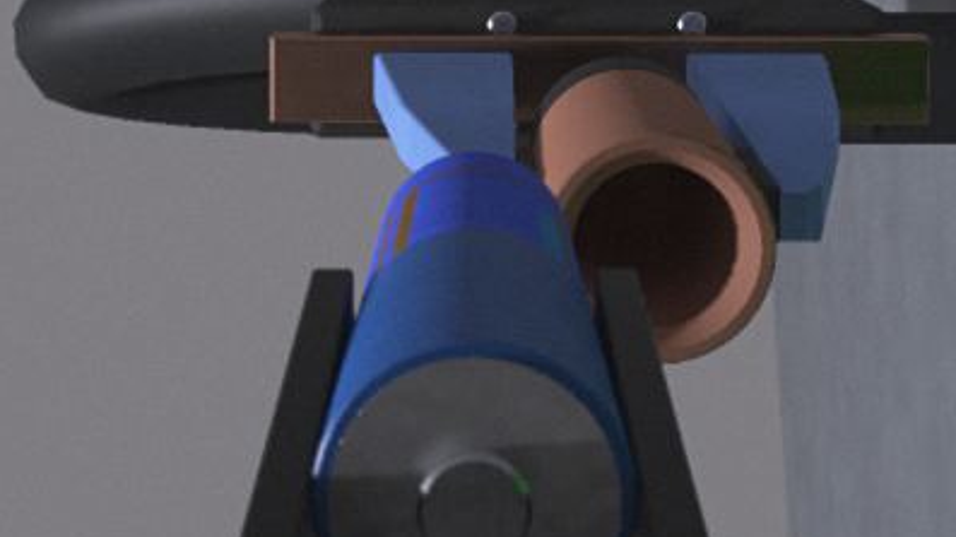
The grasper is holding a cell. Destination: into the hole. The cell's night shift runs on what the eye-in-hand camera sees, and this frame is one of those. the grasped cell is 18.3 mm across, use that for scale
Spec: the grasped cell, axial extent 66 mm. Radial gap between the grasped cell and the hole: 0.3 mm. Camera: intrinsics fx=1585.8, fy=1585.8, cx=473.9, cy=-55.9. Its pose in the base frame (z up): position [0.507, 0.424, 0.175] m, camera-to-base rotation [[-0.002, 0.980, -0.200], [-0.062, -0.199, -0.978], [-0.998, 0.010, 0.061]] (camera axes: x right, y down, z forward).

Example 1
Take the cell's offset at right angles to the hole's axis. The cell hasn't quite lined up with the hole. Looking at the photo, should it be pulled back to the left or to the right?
It should be pulled back to the right.
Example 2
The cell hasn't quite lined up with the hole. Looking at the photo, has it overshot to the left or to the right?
It has overshot to the left.
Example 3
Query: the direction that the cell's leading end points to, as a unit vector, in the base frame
[-0.23, -0.97, 0.06]
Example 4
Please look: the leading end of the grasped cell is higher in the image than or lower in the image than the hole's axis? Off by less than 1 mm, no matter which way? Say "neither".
Higher
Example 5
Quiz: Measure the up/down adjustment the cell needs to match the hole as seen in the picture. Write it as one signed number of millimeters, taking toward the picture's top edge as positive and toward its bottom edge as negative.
-7 mm
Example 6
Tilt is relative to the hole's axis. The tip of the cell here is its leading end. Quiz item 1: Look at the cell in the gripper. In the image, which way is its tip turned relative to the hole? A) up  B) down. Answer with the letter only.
B
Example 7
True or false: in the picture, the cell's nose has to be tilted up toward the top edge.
True
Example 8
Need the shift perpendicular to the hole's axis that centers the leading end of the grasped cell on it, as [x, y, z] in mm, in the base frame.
[6.3, -2.7, -19.8]
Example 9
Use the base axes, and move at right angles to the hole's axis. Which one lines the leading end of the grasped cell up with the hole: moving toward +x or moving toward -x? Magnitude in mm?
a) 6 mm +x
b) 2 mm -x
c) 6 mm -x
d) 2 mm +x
a
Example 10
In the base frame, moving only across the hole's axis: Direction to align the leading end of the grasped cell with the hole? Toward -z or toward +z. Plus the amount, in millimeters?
-z, 20 mm
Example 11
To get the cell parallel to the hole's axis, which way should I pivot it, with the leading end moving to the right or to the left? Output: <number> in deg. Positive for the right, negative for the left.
1
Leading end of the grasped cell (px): (474, 244)
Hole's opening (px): (658, 250)
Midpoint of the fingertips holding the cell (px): (474, 363)
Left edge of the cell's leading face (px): (380, 244)
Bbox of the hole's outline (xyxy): [573, 167, 742, 332]
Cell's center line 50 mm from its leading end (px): (474, 415)
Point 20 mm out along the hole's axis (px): (678, 306)
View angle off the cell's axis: 13 deg
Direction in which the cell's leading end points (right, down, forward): [0.00, -0.03, 1.00]
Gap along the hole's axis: 22 mm
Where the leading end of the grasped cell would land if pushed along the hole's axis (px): (477, 191)
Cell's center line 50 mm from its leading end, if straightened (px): (461, 452)
